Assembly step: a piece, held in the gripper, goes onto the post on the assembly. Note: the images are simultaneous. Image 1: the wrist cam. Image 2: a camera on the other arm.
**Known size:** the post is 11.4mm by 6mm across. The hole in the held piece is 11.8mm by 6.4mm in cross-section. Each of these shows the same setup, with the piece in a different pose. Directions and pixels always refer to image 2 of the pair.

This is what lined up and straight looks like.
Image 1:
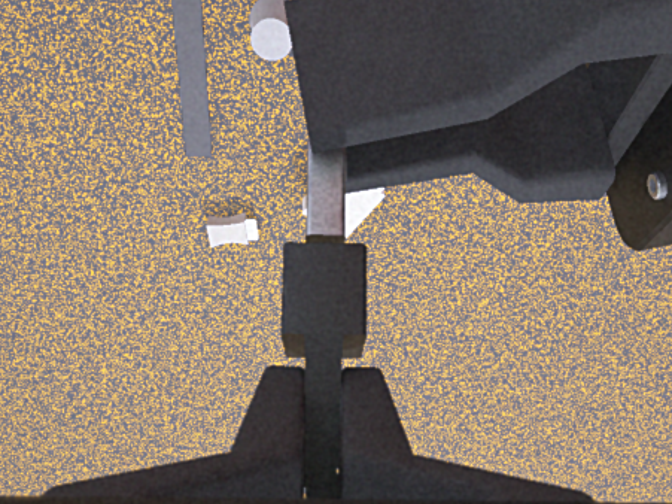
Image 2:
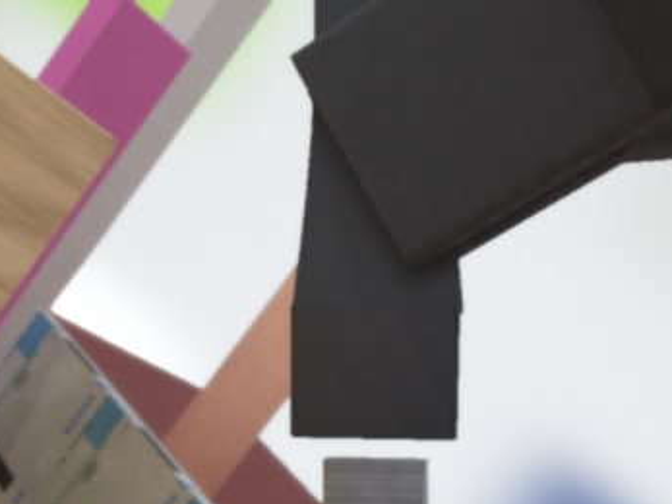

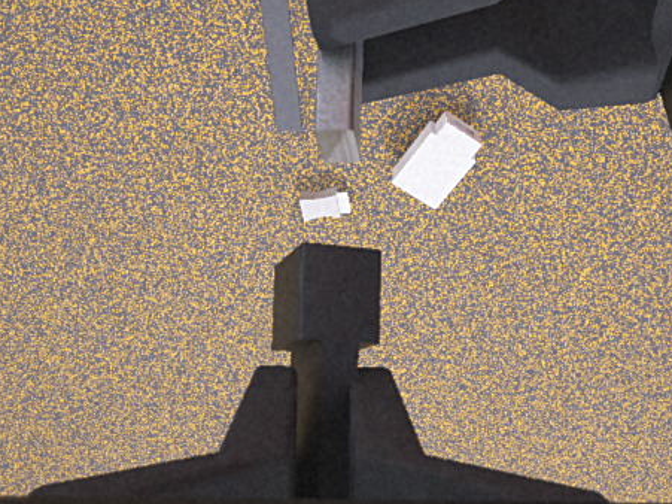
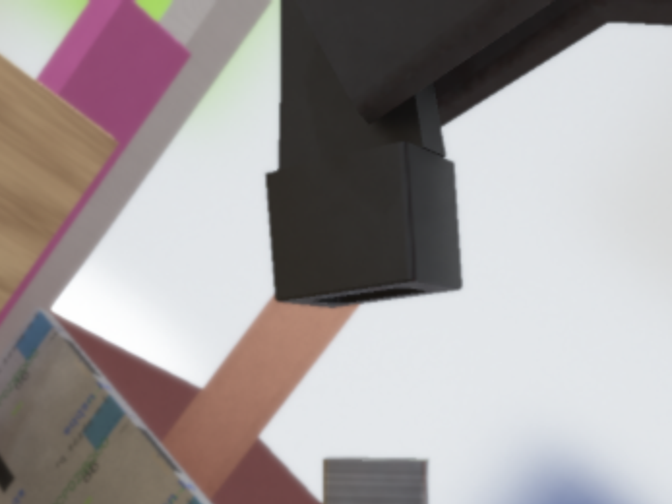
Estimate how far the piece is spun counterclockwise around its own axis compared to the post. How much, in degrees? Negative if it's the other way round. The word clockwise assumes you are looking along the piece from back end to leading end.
-25
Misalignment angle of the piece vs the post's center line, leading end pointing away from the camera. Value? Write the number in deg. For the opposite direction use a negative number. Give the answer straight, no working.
-1
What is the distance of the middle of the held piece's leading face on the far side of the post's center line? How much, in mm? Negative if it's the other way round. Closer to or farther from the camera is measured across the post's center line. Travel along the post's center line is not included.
1.6
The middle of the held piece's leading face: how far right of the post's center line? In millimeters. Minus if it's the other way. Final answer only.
-1.1
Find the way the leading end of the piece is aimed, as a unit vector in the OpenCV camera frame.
[0.07, 0.99, 0.07]

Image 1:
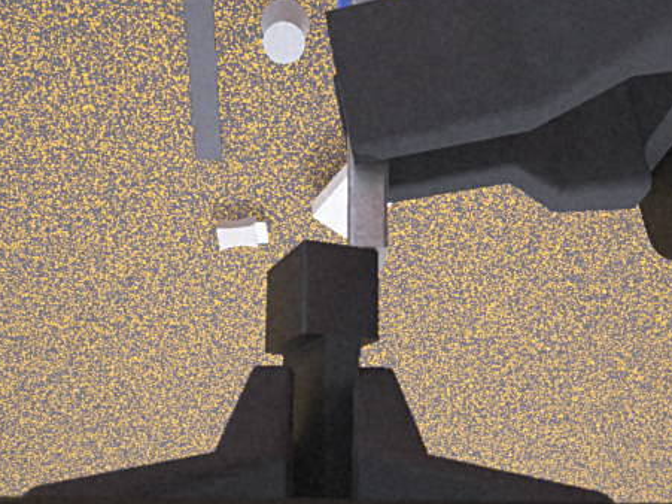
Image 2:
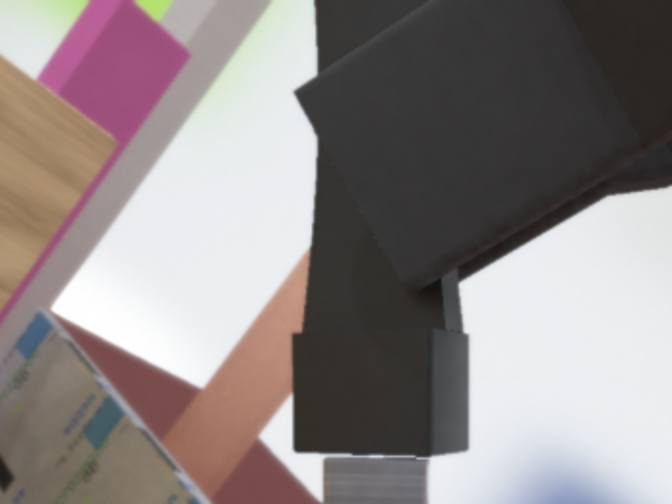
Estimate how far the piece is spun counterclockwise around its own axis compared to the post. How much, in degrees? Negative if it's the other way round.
-22
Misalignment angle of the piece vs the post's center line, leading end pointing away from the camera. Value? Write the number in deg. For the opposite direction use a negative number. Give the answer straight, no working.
1
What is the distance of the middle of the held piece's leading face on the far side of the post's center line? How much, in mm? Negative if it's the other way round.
7.2
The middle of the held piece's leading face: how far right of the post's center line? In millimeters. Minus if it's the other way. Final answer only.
0.5
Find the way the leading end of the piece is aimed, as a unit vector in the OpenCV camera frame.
[0.00, 1.00, 0.10]

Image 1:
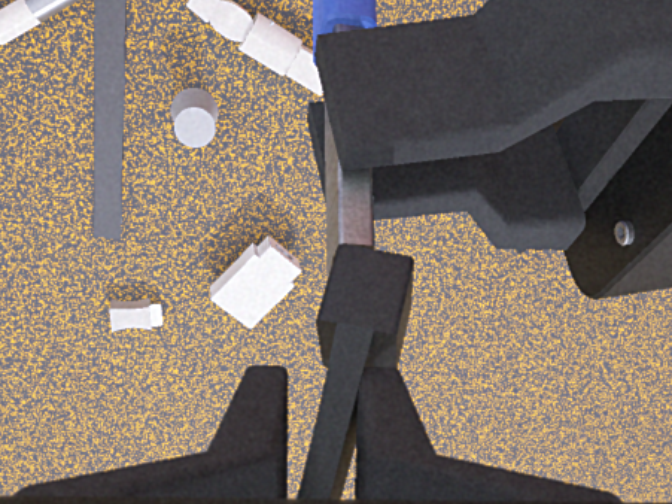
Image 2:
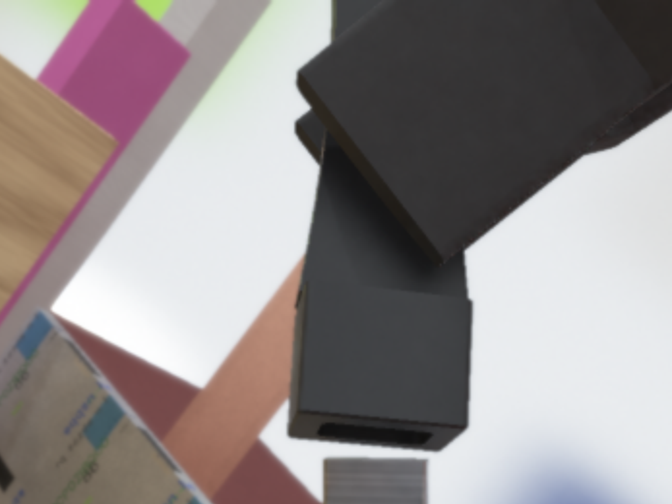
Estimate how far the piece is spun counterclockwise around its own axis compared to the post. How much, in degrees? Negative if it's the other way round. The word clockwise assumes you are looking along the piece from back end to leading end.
14
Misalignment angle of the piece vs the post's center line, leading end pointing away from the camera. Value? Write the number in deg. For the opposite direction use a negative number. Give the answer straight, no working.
-15
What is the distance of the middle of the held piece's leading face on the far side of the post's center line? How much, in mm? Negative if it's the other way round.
-4.3
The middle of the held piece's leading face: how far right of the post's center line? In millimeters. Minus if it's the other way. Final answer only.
-0.3
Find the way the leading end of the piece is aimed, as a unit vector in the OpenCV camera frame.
[-0.05, 0.98, -0.18]
